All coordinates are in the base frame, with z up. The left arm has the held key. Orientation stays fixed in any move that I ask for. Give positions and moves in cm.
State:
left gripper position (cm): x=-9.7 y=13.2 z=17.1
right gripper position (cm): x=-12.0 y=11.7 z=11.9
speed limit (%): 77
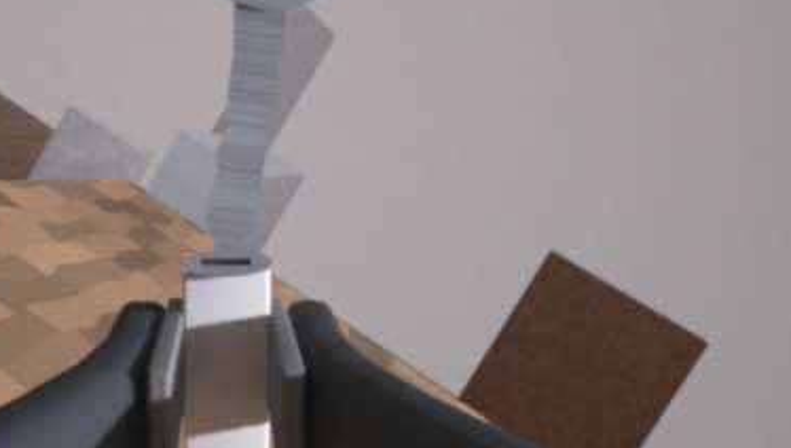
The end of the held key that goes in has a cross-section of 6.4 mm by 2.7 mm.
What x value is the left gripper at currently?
-9.7
